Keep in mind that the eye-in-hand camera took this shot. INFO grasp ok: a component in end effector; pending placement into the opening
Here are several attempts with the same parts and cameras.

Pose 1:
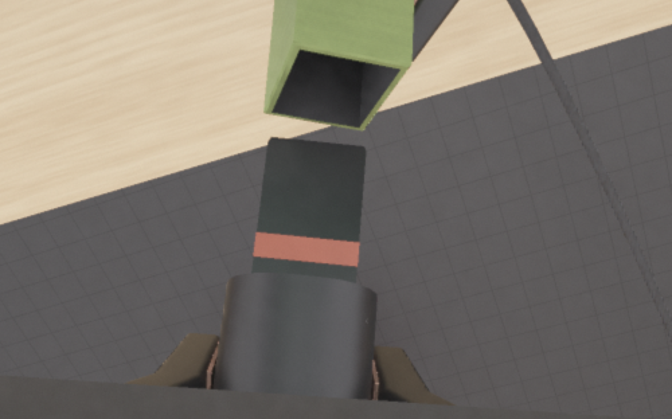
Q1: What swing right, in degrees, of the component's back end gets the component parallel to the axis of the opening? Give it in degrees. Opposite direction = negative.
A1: 1

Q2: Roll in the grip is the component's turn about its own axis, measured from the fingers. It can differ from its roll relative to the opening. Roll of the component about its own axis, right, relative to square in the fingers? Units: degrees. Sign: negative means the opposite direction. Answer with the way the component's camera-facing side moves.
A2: 0

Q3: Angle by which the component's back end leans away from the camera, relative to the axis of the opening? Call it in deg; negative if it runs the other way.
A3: 0

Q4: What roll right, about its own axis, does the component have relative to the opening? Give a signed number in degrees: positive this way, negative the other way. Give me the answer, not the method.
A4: -12

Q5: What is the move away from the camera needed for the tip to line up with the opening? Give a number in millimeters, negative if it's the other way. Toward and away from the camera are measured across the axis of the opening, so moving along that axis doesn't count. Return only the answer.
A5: -11.7
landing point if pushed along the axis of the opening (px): (318, 121)

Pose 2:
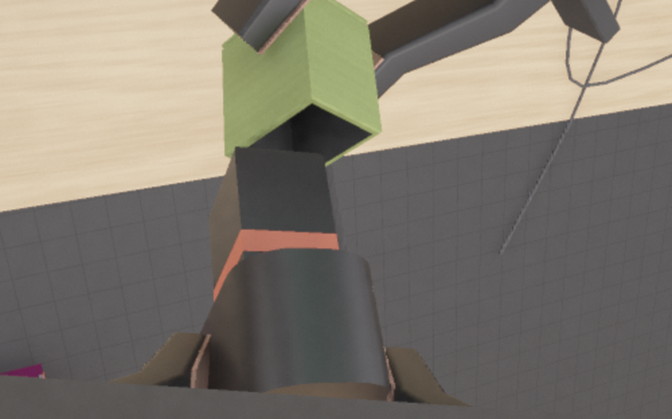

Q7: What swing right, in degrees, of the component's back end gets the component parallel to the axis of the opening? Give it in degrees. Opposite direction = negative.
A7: -3

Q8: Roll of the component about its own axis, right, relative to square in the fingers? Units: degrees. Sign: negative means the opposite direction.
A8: 15

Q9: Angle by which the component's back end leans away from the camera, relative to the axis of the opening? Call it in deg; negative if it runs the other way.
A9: -3

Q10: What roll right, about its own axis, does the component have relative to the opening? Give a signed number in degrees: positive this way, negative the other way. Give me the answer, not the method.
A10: -26

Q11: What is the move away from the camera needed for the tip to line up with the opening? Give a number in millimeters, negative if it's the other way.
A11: 3.3
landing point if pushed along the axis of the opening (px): (261, 138)
